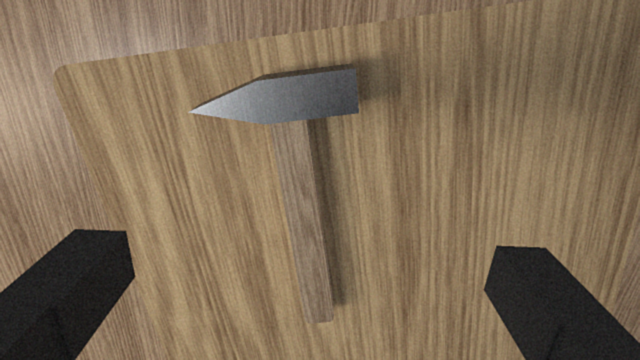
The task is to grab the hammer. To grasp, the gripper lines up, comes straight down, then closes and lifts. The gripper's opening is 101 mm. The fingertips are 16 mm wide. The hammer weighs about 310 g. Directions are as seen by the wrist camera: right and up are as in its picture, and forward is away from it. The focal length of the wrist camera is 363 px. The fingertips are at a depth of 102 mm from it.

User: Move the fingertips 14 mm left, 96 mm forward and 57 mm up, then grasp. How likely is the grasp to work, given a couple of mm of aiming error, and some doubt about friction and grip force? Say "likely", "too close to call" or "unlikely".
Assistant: too close to call
